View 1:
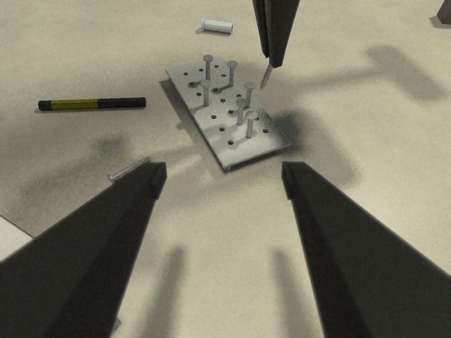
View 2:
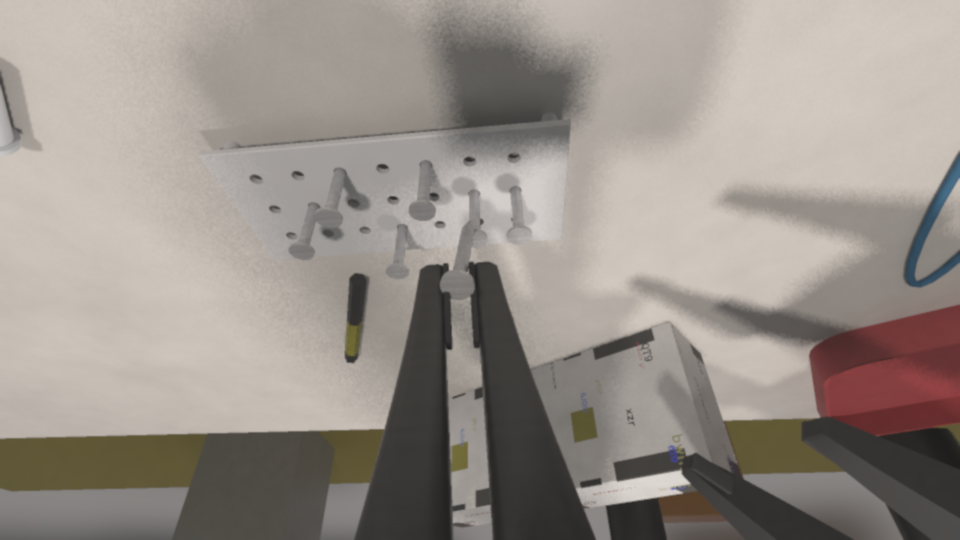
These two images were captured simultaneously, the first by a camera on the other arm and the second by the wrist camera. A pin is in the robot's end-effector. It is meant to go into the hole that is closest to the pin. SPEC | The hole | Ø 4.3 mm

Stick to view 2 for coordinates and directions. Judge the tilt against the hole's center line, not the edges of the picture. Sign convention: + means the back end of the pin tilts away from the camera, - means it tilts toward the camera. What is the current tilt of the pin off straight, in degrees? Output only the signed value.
-18

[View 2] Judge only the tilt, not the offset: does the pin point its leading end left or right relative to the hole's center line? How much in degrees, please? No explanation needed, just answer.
right, 5°

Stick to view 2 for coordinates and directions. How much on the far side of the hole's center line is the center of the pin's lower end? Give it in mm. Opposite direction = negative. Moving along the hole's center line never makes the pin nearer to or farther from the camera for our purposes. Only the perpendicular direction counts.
0.0
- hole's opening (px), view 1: (256, 118)
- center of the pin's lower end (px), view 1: (260, 90)
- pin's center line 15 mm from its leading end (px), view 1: (268, 71)
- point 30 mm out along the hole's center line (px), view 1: (261, 87)
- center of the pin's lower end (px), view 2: (469, 221)
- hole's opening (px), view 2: (469, 161)
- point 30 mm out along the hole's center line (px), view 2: (469, 229)
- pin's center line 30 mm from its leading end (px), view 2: (458, 280)
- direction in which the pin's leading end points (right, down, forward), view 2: [0.07, -0.57, 0.82]
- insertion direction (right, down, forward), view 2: [-0.02, -0.80, 0.60]
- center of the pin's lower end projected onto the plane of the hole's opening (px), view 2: (469, 161)
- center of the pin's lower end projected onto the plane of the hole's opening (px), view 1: (256, 118)

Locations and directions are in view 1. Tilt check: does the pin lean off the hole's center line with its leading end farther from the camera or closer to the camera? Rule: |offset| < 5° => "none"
closer

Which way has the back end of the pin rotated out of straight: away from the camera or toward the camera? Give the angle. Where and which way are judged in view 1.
Away from the camera, 14°
